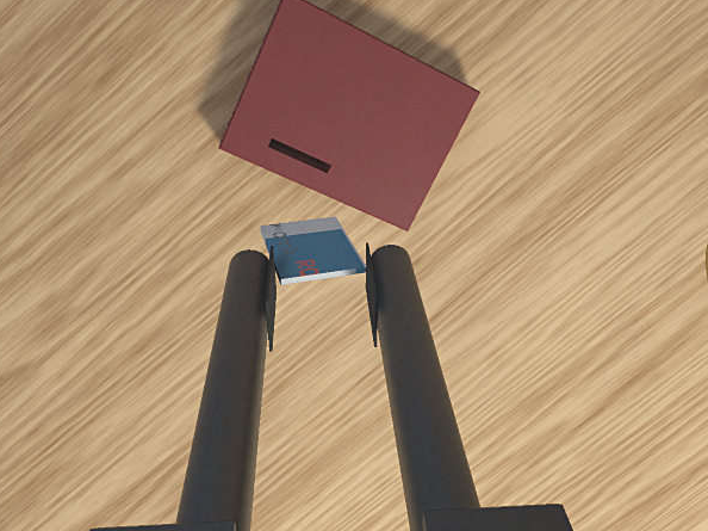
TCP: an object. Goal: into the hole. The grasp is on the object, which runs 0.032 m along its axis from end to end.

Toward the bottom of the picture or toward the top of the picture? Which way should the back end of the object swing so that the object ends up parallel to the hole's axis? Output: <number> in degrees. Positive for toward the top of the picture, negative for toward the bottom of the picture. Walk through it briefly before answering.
Leading end at (298, 223)
30 mm back along its center line: (322, 272)
If it were straight, that would be at (306, 256)
The difference has a component of 17.7 px toward the bottom of the picture
At about 3.47 px/mm, that's 17.7 / 3.47 = 5.1 mm
Its back end leans asin(5.1 / 30) = 10° that way, so its leading end points toward the top of the picture
Answer: 10
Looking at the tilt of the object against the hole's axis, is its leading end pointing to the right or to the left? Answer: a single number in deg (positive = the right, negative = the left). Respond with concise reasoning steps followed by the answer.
Leading end at (298, 223)
30 mm back along its center line: (322, 272)
If it were straight, that would be at (306, 256)
The difference has a component of 16.6 px to the right
At about 3.69 px/mm, that's 16.6 / 3.69 = 4.5 mm
Its back end leans asin(4.5 / 30) = 9° that way, so its leading end points to the left
Answer: -9
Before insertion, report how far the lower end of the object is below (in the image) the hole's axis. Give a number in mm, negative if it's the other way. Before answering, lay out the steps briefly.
Leading end at (298, 223), hole at (300, 156)
Gap along the axis ≈ 57.3 mm
Pushed straight in, it lands at (288, 181)
Its miss has a component of 25.2 px toward the bottom of the picture
Scale that way ≈ 2.52 px/mm
Offset = 25.2 / 2.52 = 10.0 mm
Answer: 10.0
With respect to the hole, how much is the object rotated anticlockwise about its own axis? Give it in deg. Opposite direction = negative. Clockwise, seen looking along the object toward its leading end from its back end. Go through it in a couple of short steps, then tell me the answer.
Across its leading end, its midline runs from (260, 228) to (335, 219)
Matched to the hole, that would run from (263, 211) to (331, 235)
So it's rolled about 28° anticlockwise
Answer: 28
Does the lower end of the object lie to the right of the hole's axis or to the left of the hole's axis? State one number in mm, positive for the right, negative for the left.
-4.7
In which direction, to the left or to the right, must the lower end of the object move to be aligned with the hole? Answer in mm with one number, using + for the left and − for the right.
-4.7
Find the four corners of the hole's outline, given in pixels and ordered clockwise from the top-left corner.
(271, 137), (331, 165), (327, 173), (267, 146)
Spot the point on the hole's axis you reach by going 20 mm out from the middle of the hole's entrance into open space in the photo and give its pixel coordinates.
(303, 166)
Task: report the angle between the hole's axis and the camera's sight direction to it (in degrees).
12°
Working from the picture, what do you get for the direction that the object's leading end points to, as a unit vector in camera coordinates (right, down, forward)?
[-0.28, -0.48, 0.83]
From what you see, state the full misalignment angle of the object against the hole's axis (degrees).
13°
